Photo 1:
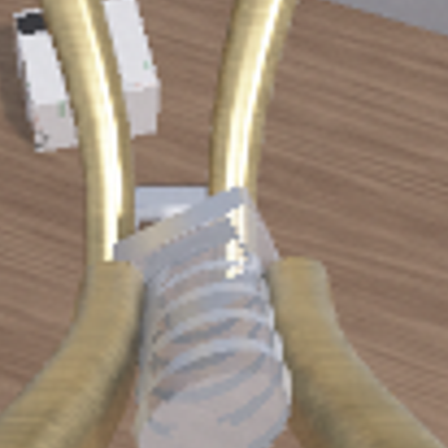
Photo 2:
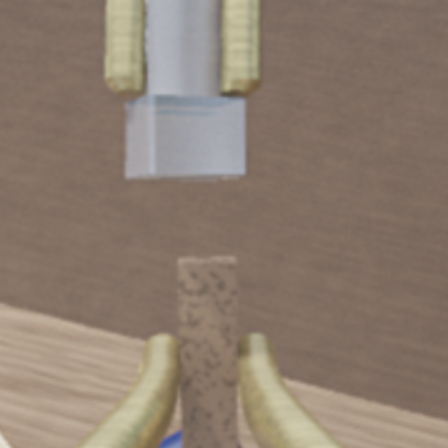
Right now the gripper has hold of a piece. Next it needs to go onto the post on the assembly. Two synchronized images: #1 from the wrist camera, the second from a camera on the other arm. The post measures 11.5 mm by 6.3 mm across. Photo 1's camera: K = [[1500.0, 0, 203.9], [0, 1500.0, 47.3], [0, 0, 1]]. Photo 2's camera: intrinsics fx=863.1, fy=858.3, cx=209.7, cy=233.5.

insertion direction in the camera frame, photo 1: [-0.02, 0.04, 1.00]
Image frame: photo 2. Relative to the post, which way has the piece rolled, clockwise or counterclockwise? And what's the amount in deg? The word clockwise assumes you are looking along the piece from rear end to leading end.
counterclockwise, 25.1°
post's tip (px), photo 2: [207, 259]
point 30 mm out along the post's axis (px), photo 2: [204, 107]
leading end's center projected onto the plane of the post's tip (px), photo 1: [197, 250]
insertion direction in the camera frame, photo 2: [0.02, 0.99, 0.15]
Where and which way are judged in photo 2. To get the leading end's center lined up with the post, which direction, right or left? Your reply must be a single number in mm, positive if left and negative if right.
-4
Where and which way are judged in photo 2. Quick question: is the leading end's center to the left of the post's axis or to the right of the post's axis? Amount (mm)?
left, 4 mm
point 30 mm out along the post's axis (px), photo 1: [171, 295]
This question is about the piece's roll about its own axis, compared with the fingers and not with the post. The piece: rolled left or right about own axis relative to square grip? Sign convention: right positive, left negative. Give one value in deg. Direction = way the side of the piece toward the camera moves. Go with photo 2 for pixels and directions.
24.8
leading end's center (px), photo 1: [199, 261]
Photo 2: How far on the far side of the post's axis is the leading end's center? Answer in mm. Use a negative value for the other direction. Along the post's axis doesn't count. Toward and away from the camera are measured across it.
-3
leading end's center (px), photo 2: [186, 178]
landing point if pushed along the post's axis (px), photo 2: [187, 262]
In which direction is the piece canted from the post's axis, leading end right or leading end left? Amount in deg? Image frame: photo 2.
left, 0.1°
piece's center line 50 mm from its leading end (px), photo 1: [209, 380]
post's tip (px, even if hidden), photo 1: [171, 269]
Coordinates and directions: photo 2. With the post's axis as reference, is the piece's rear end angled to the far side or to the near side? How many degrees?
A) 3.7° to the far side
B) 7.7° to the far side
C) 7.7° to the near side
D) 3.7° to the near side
B
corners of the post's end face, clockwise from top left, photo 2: [178, 257], [235, 256], [236, 262], [177, 263]
